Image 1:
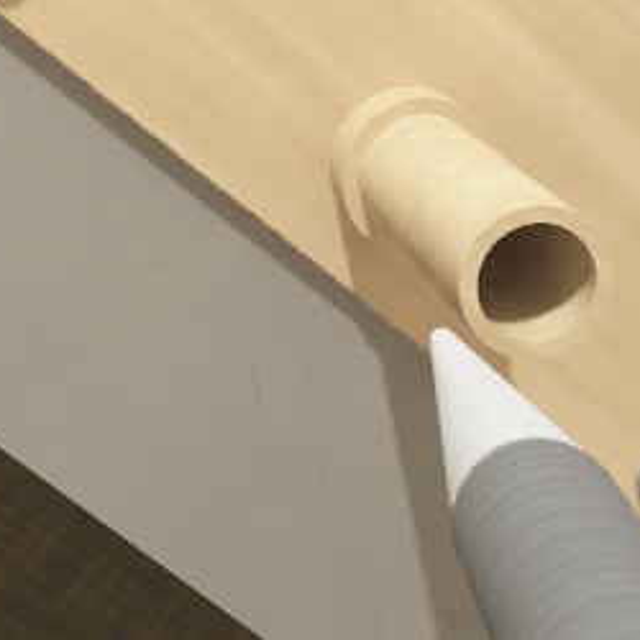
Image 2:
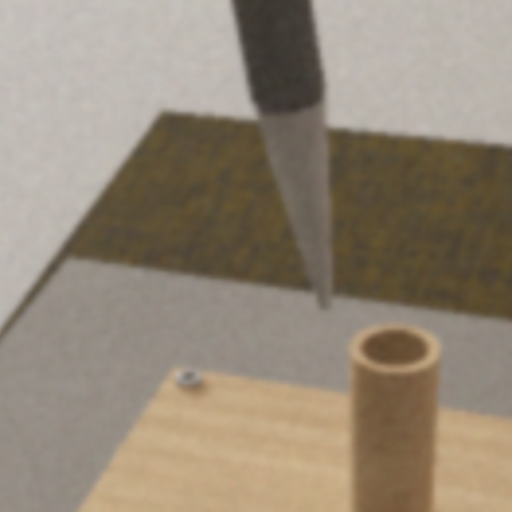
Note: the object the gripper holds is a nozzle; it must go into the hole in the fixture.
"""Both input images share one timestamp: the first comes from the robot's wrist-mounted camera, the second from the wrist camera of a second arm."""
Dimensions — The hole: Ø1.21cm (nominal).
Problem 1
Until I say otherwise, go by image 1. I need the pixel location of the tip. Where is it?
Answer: [441, 340]

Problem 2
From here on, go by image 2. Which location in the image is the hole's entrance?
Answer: [395, 347]

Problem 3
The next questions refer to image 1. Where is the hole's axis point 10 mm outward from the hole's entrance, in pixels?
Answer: [577, 320]

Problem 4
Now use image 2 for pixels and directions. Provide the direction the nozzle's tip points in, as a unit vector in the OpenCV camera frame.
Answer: [0.16, 0.72, 0.67]

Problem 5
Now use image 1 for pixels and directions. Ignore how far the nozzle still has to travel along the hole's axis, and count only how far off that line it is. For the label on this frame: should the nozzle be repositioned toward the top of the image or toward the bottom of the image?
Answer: Top

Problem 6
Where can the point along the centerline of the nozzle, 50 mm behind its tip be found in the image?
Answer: [589, 620]

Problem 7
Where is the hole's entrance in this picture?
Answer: [536, 282]

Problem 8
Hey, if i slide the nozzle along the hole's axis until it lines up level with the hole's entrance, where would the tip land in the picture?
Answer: [404, 296]

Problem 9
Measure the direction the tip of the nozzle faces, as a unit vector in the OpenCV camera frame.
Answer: [0.02, -0.08, 1.00]

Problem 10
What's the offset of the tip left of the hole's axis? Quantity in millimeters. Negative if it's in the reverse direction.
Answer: 13

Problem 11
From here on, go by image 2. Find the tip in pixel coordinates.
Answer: [326, 307]

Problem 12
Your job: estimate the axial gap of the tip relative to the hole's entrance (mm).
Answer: 11 mm

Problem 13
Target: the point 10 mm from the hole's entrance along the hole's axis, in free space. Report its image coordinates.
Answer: [396, 296]

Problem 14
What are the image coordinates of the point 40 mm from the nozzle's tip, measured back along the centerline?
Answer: [284, 74]

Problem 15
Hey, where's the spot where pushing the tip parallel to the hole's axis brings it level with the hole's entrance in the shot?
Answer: [326, 366]

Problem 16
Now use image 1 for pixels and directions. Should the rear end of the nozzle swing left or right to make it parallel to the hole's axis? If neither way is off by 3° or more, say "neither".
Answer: right

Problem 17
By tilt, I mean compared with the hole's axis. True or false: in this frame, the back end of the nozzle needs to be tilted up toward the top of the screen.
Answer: False

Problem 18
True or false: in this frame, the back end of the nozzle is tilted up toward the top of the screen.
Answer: True
